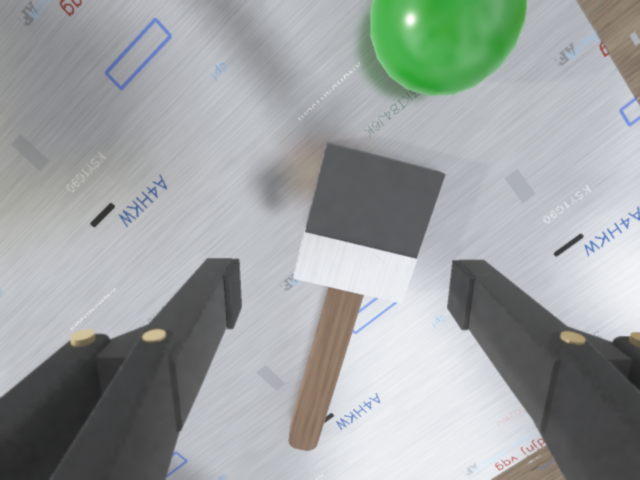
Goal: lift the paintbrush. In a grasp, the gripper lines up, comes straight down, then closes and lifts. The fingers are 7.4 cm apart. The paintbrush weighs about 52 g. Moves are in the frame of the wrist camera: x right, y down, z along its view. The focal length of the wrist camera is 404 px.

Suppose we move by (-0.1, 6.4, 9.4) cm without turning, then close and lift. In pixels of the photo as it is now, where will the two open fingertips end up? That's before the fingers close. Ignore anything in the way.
(270, 375) and (396, 376)

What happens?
It's held firmly, and lifts cleanly.

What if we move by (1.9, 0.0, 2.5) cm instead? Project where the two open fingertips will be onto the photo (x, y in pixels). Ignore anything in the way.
(297, 276) and (474, 277)

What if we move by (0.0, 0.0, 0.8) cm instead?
(245, 280) and (442, 281)
